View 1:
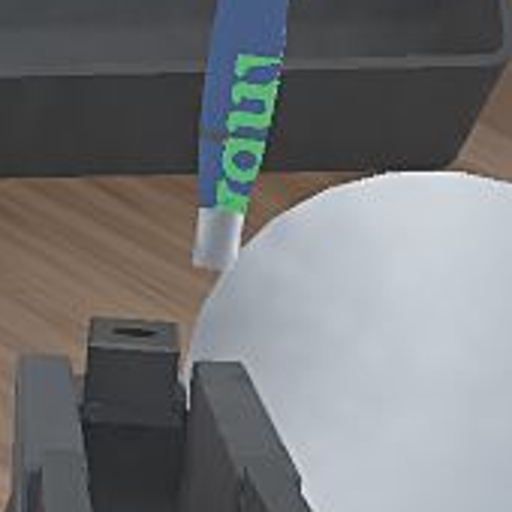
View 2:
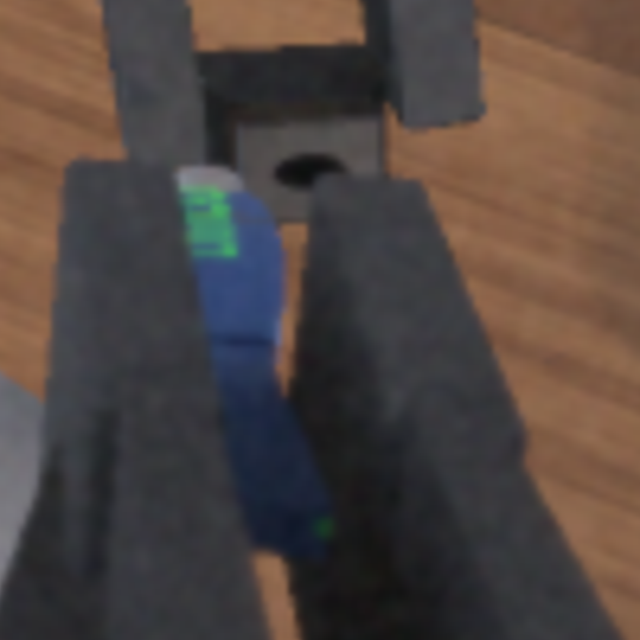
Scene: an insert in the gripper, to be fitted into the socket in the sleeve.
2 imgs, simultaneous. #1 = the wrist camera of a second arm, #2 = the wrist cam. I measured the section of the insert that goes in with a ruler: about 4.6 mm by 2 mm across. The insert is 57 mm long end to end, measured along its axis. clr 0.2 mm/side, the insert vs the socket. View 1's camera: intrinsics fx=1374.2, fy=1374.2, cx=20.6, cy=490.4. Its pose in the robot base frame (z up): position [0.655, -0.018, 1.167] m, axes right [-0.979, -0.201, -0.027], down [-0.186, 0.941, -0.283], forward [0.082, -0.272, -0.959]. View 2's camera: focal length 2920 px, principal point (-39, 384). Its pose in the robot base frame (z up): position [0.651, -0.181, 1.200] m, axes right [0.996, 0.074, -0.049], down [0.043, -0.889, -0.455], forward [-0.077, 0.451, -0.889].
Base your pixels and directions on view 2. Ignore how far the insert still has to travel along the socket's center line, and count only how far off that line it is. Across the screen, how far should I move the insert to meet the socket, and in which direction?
8 mm to the right
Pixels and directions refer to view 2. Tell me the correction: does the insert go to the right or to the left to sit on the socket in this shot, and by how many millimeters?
To the right, 8 millimeters
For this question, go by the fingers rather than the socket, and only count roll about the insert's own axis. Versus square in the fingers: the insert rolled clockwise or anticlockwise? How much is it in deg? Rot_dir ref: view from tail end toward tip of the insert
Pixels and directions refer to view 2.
0 degrees
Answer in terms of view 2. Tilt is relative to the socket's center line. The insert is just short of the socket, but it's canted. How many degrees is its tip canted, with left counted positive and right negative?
-2°
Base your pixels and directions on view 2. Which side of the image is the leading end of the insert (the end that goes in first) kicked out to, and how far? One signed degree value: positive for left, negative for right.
-2°
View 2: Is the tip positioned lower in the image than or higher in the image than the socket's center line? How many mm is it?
higher, 1 mm
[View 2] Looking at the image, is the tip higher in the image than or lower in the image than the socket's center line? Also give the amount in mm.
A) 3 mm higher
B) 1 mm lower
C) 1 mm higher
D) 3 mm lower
C
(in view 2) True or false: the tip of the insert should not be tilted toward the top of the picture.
True
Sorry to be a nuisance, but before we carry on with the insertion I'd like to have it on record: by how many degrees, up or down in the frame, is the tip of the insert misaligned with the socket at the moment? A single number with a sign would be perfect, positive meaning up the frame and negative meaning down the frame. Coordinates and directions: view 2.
+5°
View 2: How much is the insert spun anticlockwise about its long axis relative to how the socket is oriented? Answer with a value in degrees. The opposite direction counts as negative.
-7
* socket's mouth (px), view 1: (134, 331)
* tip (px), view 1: (213, 266)
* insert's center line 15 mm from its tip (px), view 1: (235, 120)
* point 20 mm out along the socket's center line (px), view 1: (150, 150)
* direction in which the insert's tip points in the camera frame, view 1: [-0.09, 0.89, 0.44]
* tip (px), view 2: (208, 180)
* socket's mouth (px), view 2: (310, 172)
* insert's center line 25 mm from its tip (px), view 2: (224, 305)
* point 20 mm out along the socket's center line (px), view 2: (345, 235)
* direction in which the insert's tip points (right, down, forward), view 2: [0.04, -0.35, 0.94]
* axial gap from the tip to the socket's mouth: 9 mm
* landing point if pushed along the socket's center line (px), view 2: (199, 155)
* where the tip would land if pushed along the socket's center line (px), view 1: (204, 342)
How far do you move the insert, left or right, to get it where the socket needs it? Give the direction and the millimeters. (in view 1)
8 mm left
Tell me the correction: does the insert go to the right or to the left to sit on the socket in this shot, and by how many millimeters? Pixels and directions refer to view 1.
To the left, 8 millimeters
